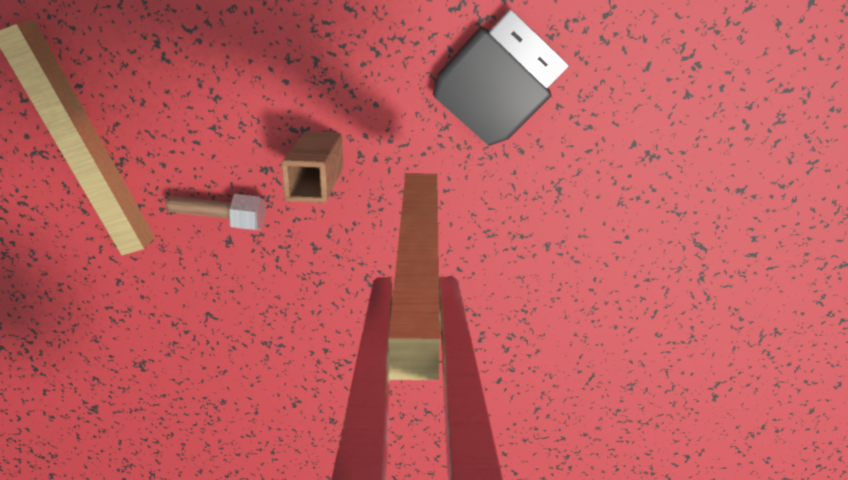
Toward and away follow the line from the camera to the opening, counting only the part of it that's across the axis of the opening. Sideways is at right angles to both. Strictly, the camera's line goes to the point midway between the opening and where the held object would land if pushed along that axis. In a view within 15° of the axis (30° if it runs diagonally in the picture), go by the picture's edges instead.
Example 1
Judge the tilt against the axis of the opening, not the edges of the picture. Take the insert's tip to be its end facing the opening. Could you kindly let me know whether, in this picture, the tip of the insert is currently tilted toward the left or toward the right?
The tip is tilted toward the left.
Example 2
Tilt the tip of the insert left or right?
Right
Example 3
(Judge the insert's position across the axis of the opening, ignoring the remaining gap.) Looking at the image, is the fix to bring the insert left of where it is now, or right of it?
The fix is to bring it left.
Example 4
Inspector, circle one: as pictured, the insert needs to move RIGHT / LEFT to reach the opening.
Left
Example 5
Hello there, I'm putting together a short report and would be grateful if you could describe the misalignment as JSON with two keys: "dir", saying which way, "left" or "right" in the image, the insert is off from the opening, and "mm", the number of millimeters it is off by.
{"dir": "right", "mm": 33}
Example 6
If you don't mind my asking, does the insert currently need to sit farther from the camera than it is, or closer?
farther
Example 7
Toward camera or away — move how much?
16 mm away from the camera.
